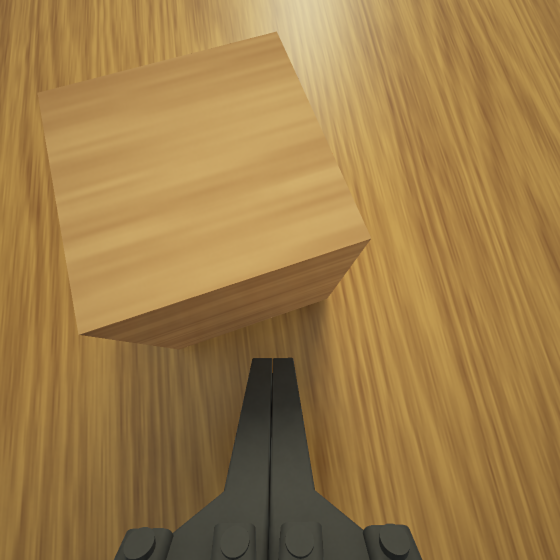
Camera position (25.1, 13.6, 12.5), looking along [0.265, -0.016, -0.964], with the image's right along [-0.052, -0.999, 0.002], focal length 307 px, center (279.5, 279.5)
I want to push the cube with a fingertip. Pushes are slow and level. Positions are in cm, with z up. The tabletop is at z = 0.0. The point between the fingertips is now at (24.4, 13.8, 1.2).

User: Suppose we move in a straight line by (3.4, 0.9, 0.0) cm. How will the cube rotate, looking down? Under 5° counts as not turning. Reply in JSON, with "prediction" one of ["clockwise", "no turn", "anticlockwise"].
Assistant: {"prediction": "no turn"}
